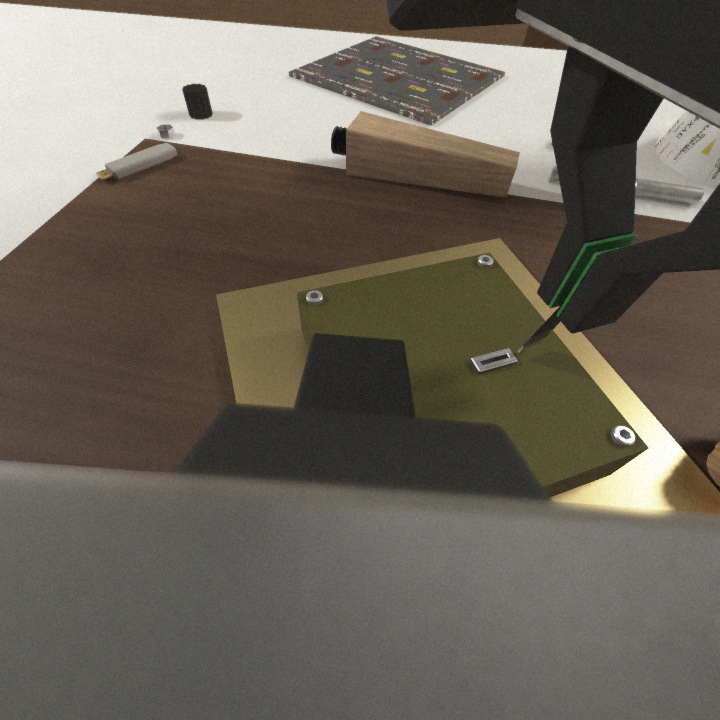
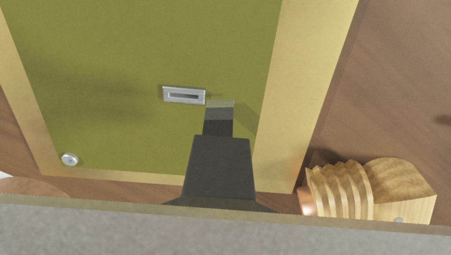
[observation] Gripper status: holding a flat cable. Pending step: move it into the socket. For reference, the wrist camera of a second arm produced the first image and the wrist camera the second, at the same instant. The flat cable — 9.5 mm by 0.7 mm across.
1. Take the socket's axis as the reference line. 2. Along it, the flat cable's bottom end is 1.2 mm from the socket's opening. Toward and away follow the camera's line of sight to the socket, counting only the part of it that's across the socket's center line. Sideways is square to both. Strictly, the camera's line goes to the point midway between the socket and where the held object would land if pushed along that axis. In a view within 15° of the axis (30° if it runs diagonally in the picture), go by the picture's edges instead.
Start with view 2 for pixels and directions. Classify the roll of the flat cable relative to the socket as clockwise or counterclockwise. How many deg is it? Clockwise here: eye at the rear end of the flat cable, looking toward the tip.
9° counterclockwise
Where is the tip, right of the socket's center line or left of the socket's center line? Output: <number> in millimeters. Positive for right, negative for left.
12.9
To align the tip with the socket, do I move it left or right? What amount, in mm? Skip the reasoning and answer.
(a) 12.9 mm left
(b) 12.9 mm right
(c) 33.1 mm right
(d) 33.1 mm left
a
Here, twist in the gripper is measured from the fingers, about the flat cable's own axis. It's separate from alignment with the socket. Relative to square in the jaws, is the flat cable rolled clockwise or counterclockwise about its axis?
Counterclockwise
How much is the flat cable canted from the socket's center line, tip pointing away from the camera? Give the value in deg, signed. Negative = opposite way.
-10
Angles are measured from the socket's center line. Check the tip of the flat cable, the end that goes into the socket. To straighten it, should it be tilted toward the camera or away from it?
Away from it
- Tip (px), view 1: (528, 346)
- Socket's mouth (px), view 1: (494, 358)
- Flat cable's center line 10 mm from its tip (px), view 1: (543, 332)
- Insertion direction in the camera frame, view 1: [-0.04, 0.60, 0.80]
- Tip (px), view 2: (220, 100)
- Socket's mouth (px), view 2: (183, 96)
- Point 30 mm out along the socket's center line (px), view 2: (165, 151)
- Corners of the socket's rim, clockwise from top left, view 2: (169, 93), (198, 95), (198, 99), (169, 97)
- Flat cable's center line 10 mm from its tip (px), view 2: (218, 120)
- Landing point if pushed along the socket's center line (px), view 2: (220, 98)
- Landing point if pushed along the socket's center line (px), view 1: (527, 349)
